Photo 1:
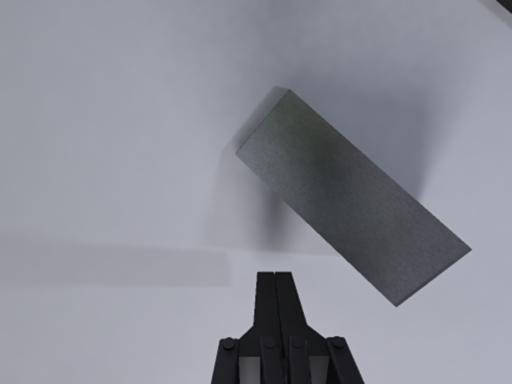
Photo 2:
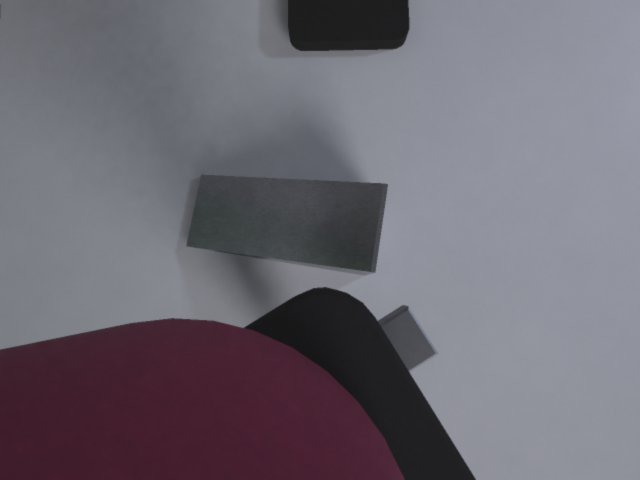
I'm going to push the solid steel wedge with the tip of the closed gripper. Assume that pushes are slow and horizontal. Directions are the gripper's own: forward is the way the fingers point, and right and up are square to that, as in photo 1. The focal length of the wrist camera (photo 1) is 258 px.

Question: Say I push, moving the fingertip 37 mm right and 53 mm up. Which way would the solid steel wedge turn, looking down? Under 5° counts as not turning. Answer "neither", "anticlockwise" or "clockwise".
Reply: clockwise

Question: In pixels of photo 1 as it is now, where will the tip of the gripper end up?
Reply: (352, 199)
